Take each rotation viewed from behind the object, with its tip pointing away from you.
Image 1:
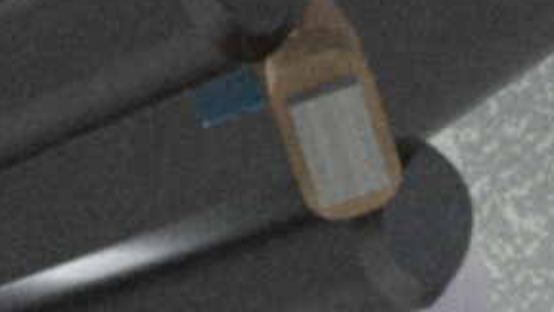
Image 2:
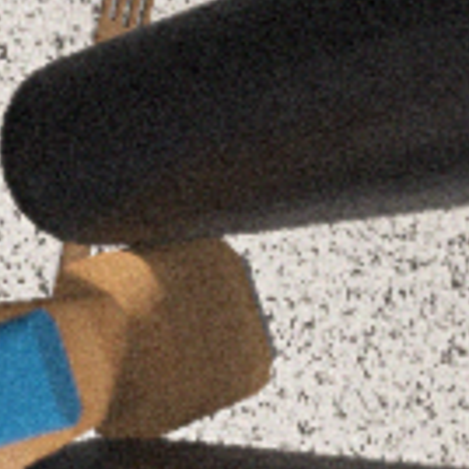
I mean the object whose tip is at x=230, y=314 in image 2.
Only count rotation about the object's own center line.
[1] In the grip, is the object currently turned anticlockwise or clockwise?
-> Anticlockwise
